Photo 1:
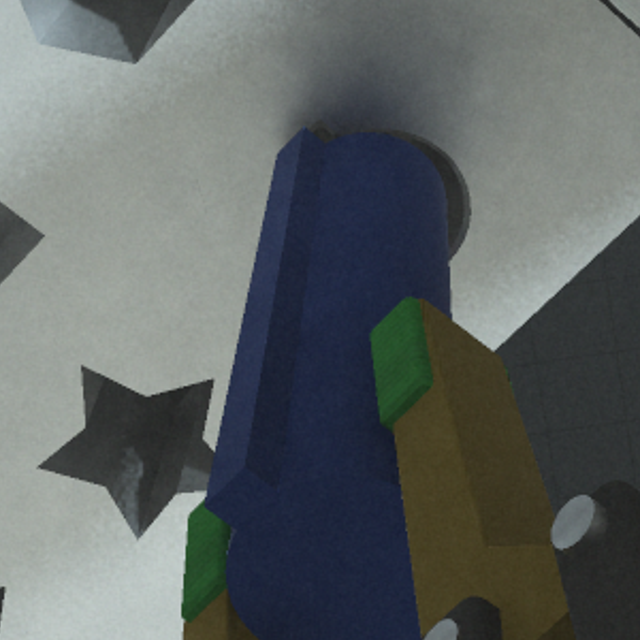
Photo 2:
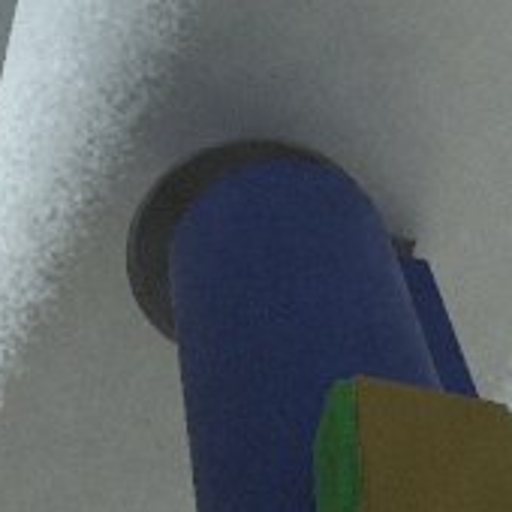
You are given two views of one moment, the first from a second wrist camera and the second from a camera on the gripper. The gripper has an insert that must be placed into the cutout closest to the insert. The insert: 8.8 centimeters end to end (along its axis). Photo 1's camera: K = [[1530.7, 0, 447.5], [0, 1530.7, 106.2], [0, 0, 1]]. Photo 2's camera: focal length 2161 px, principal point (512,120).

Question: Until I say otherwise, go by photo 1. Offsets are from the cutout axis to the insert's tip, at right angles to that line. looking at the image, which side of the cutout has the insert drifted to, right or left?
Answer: left
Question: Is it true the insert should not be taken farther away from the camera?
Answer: No
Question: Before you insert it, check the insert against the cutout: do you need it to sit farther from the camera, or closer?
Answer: Farther
